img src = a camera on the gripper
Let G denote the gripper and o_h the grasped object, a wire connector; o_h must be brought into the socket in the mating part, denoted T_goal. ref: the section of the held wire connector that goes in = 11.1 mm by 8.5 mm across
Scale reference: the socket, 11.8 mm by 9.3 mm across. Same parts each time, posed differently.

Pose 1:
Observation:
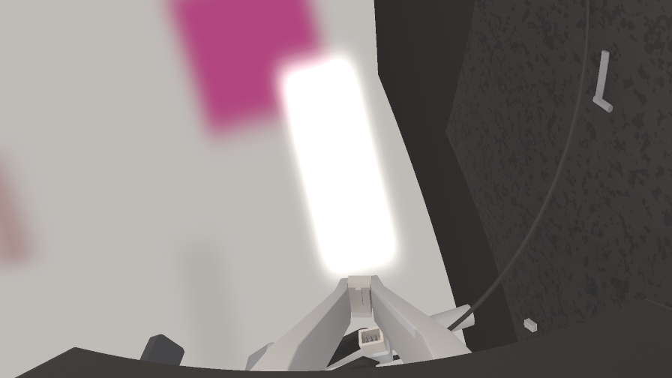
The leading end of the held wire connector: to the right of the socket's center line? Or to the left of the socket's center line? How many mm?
Right, 0.9 mm

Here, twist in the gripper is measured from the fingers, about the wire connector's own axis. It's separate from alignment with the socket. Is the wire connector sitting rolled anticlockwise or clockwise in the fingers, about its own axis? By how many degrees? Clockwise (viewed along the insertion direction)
Clockwise, 8.2°

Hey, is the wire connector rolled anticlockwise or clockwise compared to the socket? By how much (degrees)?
Clockwise, 8.2°
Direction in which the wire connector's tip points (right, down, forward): [0.12, 0.88, 0.47]

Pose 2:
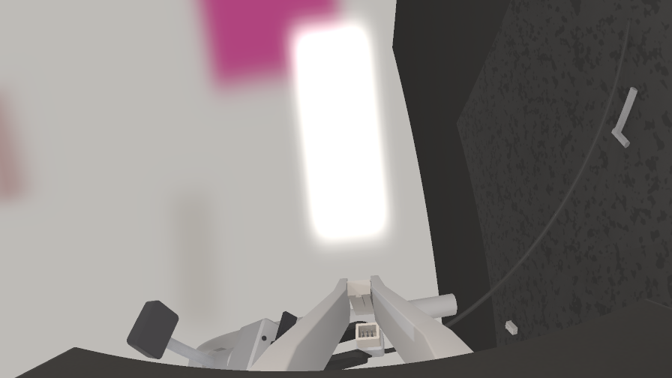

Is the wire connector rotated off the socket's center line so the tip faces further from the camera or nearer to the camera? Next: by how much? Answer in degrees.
Further, 8.6°

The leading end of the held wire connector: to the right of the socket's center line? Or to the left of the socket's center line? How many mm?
Right, 1.9 mm

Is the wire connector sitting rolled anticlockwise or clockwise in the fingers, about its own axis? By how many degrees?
Clockwise, 3.5°

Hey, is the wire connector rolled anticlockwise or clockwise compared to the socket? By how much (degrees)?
Clockwise, 0.3°
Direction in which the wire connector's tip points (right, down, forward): [0.20, 0.72, 0.67]

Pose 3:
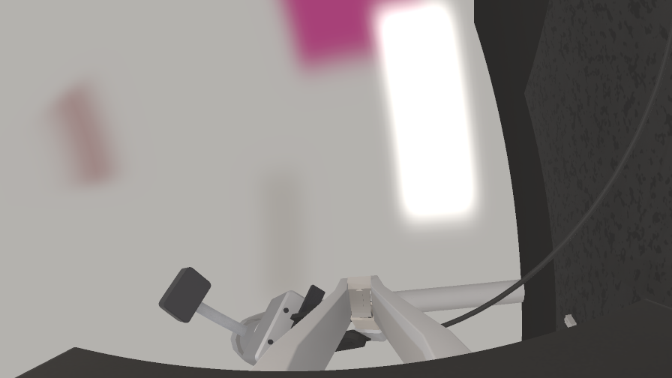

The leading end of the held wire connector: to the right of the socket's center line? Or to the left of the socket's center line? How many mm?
Left, 1.9 mm

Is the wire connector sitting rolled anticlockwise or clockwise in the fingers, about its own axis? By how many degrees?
Clockwise, 2.8°

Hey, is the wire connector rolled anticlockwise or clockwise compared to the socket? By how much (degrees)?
Anticlockwise, 15.0°
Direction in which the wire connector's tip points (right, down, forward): [0.10, 0.86, 0.51]

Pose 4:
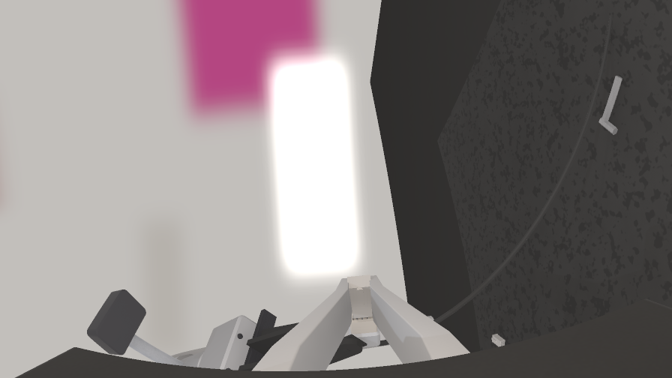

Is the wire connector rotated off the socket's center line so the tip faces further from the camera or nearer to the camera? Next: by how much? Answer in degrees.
0.0°

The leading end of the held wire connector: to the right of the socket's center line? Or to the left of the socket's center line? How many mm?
0.0 mm

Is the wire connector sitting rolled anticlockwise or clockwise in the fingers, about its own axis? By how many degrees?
0.0°

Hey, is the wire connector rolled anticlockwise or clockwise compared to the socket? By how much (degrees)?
0.0°
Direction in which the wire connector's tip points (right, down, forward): [0.12, 0.88, 0.47]

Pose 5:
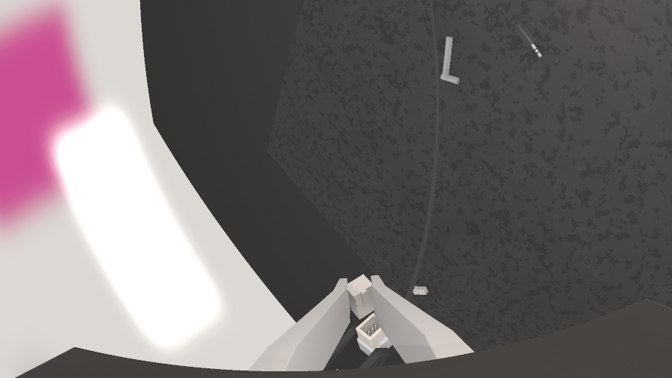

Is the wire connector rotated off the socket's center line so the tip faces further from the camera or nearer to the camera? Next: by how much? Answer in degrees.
Further, 4.3°

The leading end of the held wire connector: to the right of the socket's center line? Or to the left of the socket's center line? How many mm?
Left, 2.2 mm

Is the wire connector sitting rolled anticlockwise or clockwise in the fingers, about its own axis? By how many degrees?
Anticlockwise, 30.8°

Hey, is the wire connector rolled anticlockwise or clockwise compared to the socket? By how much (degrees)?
Clockwise, 10.0°
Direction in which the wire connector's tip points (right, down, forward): [0.16, 0.79, 0.60]

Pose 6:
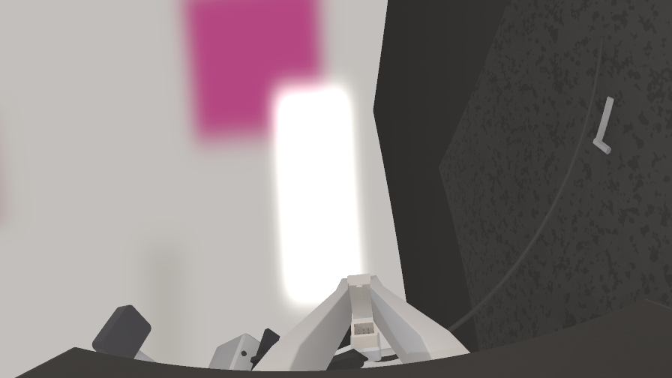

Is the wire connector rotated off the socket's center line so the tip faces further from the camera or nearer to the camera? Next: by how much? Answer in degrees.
Nearer, 0.4°

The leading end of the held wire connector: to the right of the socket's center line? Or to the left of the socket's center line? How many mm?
0.0 mm

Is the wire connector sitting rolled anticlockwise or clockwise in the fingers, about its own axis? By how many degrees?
0.0°

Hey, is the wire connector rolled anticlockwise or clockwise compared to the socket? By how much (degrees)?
0.0°
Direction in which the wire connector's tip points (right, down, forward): [0.12, 0.92, 0.38]

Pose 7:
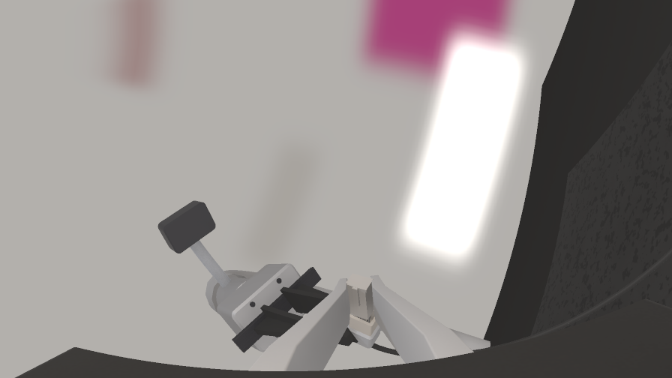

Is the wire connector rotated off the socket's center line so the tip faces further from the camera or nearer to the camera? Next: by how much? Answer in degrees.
Nearer, 3.7°

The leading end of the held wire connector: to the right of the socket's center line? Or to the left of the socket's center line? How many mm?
Left, 1.7 mm

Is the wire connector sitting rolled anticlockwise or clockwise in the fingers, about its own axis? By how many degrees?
Clockwise, 29.0°

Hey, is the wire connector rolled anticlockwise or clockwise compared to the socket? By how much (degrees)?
Anticlockwise, 2.6°
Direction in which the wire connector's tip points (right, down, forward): [0.12, 0.88, 0.47]

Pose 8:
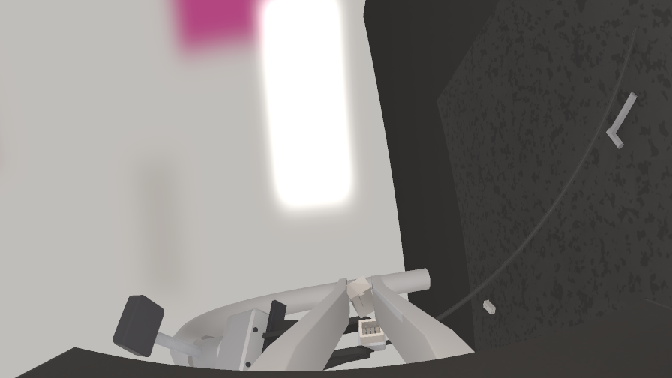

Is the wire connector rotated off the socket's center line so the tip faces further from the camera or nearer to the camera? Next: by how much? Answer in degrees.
Further, 0.6°

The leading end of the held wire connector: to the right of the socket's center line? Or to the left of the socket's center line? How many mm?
Left, 2.3 mm

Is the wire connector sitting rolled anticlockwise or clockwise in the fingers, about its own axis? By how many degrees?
Anticlockwise, 24.3°

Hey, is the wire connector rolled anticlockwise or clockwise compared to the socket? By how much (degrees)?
Anticlockwise, 24.3°
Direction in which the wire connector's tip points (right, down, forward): [0.24, 0.73, 0.64]
